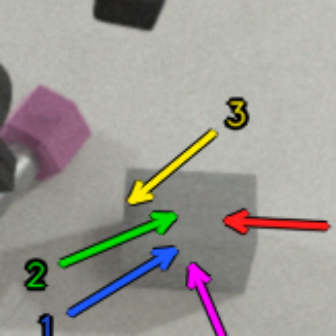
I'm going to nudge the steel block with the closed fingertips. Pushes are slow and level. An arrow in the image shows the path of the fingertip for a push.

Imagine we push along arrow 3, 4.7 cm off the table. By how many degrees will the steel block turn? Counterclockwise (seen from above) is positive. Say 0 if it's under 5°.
31
